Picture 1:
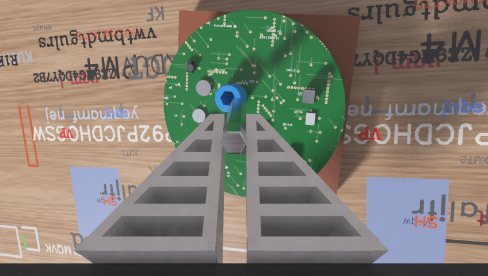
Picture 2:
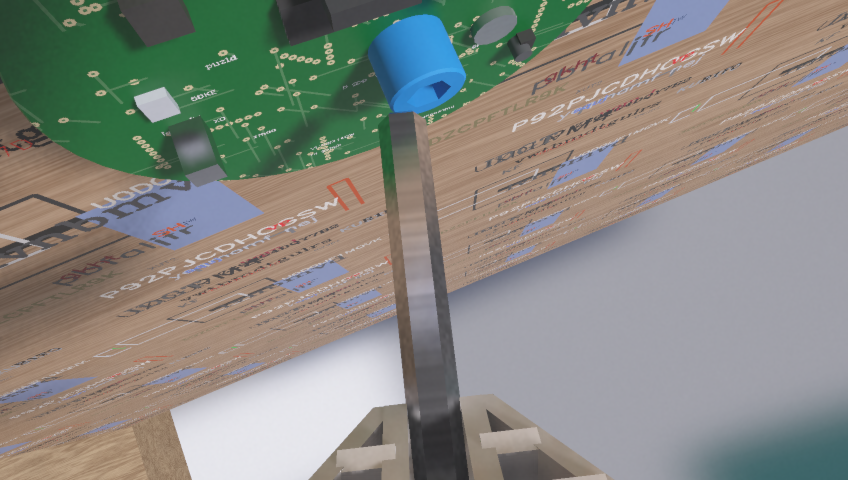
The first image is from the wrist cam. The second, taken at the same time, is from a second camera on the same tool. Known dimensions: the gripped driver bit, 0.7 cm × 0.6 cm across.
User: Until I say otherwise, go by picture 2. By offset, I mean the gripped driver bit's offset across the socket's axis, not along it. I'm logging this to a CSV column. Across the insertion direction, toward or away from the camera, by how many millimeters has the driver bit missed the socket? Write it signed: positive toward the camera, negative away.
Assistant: 3.1
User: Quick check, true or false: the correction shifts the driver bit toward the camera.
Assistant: False
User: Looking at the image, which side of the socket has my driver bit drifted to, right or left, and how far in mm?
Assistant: Left, 5.2 mm
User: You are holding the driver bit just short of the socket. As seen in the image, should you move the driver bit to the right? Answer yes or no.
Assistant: Yes
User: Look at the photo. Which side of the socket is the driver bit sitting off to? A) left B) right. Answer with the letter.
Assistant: A
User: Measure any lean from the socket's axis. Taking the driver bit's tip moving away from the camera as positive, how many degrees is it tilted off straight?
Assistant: 6°
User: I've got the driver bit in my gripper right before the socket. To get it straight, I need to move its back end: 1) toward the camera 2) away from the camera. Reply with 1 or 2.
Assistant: 2
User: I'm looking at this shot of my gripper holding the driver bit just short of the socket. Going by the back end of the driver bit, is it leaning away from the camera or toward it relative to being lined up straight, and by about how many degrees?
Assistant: Toward the camera, 6°
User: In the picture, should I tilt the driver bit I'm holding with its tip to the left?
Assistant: Yes
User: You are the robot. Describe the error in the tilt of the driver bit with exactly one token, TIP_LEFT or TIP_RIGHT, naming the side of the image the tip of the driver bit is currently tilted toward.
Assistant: TIP_RIGHT
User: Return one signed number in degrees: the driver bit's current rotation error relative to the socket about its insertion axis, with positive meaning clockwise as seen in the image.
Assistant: -4
